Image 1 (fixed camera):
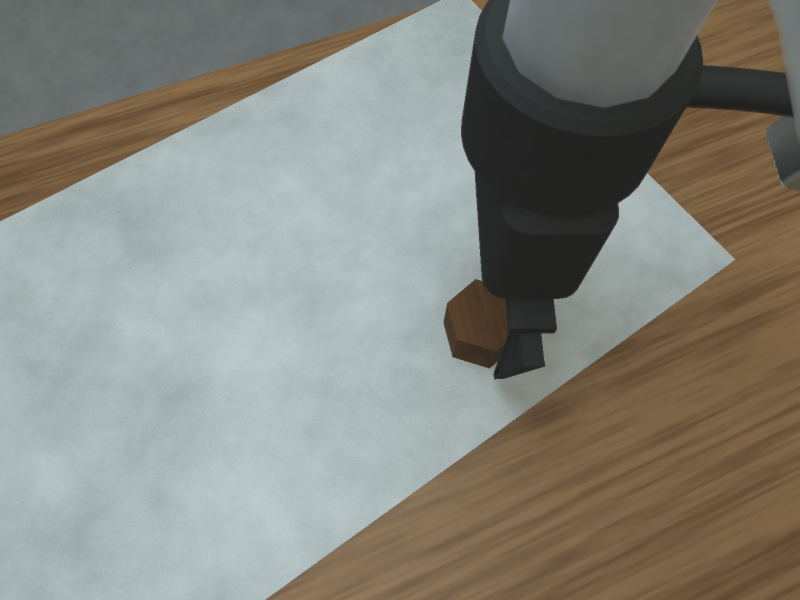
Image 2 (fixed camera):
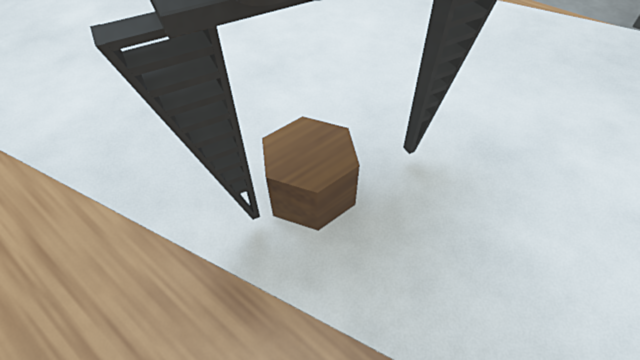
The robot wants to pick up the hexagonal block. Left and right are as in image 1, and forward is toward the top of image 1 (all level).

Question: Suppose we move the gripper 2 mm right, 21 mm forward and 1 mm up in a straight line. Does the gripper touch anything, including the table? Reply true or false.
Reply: true
